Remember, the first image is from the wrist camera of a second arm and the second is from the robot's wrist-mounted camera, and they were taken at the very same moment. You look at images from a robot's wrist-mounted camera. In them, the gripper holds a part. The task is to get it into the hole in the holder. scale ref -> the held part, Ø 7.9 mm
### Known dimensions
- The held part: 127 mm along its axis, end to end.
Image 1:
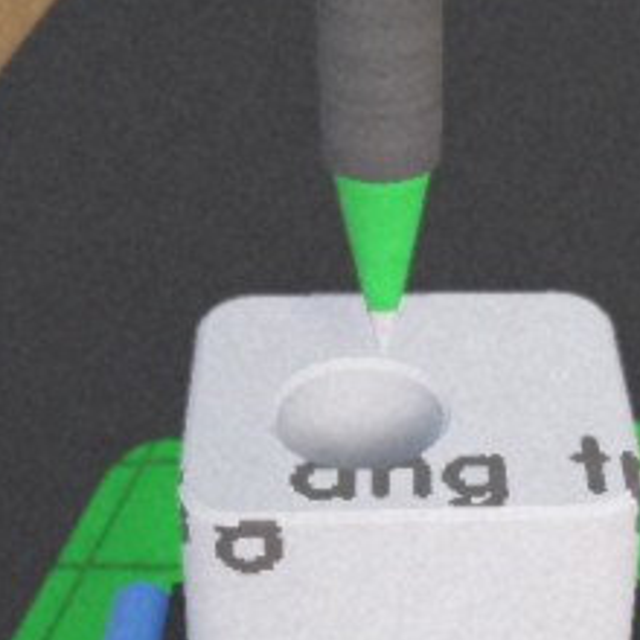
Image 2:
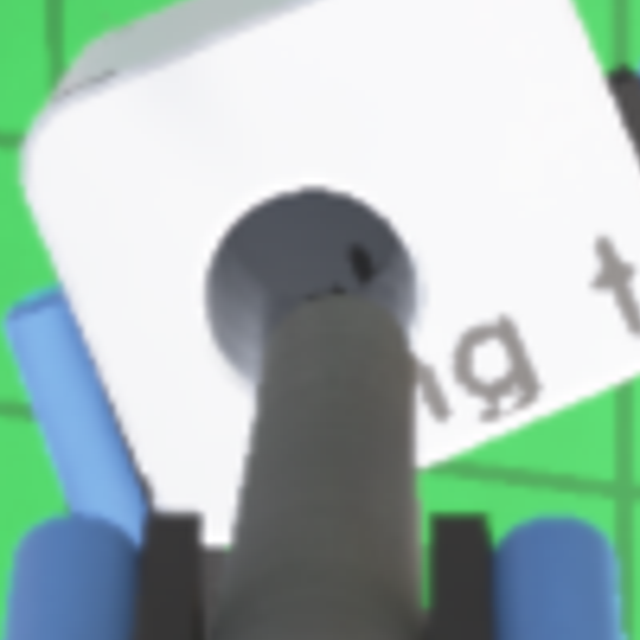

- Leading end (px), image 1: [382, 350]
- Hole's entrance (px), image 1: [360, 411]
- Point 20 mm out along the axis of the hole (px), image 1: [359, 172]
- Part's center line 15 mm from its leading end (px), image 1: [381, 165]
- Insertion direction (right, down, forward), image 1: [-0.04, 0.87, 0.48]
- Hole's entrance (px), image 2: [309, 295]
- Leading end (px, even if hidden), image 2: [343, 318]
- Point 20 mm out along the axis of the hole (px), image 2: [305, 359]
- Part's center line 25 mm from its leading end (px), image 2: [336, 406]
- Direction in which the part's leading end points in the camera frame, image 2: [-0.08, 0.02, 1.00]
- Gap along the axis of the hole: 6 mm
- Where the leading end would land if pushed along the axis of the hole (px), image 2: [343, 300]
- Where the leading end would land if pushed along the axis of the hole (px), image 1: [382, 419]
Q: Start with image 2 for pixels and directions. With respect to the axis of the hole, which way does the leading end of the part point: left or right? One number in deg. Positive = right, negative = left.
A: 1
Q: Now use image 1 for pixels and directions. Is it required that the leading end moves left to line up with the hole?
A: Yes
